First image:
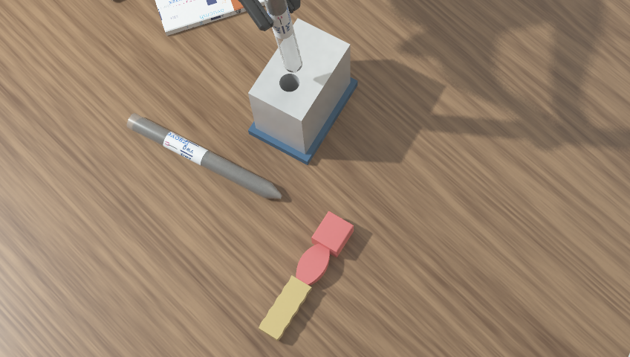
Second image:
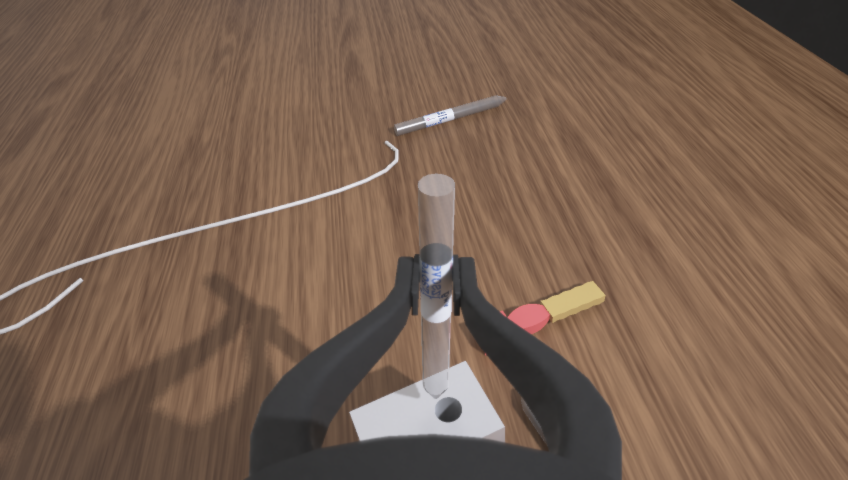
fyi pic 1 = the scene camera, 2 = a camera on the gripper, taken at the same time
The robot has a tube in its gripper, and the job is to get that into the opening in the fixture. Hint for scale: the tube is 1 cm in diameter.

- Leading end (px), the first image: (295, 70)
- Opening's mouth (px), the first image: (289, 82)
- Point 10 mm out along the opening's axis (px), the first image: (288, 74)
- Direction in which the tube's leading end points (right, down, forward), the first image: [0.09, 0.28, 0.96]
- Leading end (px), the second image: (435, 396)
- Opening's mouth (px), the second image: (448, 409)
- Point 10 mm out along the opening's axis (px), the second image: (446, 396)
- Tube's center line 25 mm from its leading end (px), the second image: (435, 358)
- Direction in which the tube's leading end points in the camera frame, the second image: [0.01, 0.74, 0.68]
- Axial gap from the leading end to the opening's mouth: 10 mm
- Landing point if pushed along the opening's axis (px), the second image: (437, 409)
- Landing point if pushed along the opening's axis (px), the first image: (296, 78)
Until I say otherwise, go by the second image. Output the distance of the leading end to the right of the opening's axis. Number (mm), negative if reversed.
-4
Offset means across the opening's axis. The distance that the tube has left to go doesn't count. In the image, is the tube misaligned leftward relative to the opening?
Yes
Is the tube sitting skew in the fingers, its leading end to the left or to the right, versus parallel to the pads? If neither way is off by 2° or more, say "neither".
neither
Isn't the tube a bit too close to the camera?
No
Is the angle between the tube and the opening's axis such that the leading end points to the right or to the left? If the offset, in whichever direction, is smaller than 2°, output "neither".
Left
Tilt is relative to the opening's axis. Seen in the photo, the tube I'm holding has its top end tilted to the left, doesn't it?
No
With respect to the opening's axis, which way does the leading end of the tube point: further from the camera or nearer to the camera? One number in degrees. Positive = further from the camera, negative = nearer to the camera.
-0.8
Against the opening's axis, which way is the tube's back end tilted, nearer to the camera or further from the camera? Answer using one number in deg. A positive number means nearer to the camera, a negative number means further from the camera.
-0.8
